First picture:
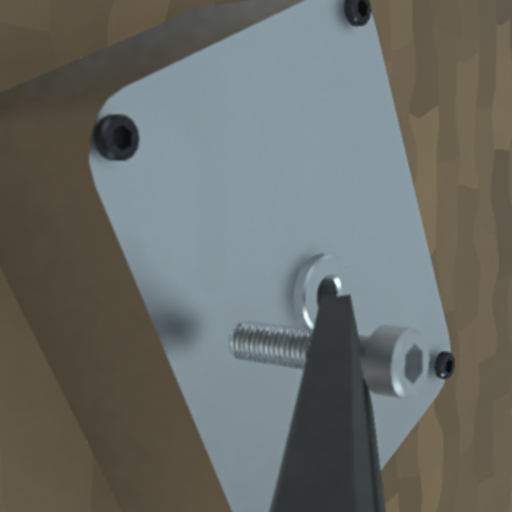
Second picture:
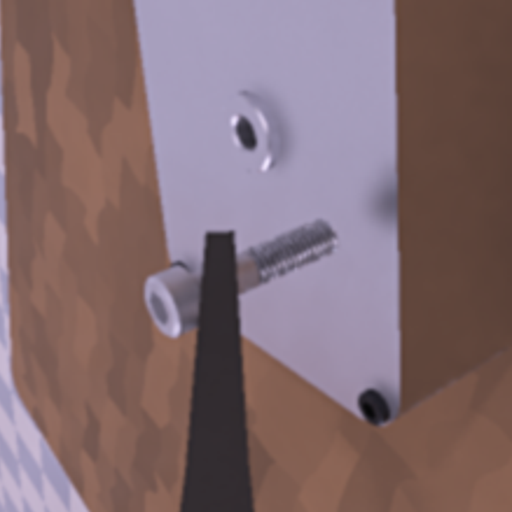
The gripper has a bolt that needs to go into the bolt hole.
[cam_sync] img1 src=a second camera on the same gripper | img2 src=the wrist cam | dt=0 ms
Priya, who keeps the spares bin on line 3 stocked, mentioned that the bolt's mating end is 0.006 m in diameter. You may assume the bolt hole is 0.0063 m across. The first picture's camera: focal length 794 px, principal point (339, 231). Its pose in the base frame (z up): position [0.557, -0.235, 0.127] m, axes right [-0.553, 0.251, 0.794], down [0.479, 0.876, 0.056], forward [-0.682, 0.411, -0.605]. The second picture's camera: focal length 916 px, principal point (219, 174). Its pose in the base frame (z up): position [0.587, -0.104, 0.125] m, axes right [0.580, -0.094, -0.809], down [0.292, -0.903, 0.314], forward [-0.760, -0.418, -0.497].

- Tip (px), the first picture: (240, 340)
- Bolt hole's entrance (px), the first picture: (329, 294)
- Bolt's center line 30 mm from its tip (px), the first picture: (411, 363)
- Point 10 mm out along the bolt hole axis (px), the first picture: (374, 300)
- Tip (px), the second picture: (326, 235)
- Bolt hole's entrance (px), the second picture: (243, 134)
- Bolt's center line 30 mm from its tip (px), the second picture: (160, 307)
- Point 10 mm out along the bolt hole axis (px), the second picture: (197, 151)
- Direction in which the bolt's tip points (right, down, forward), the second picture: [0.83, -0.31, 0.46]
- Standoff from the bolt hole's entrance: 4.1 mm
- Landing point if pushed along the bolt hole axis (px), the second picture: (346, 226)
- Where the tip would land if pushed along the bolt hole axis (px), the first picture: (222, 336)

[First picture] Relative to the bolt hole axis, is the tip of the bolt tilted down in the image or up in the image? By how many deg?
Down, 2°

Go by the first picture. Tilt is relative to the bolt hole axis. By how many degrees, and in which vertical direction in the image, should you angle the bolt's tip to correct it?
2° up

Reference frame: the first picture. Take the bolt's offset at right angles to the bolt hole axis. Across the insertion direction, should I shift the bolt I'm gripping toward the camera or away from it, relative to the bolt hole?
I should shift it away from the camera.

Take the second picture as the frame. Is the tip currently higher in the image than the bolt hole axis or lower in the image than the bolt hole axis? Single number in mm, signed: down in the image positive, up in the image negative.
20.7

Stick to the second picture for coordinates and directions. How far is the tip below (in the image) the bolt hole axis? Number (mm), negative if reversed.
20.7
